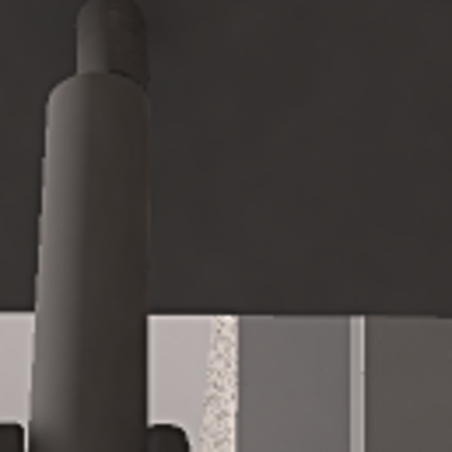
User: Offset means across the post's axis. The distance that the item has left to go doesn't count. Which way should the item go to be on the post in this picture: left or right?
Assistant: right

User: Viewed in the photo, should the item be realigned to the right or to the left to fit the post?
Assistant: Right

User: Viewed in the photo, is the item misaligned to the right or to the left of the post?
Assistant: Left

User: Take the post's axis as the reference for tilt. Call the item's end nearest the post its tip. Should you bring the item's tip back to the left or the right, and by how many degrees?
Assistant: The left, 3°

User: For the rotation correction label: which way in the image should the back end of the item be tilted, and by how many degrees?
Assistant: Right, 3°

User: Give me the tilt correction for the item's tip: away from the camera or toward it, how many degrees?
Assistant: Away from the camera, 16°

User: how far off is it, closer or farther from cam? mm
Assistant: closer, 1.0 mm

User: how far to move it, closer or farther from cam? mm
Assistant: farther, 1.0 mm
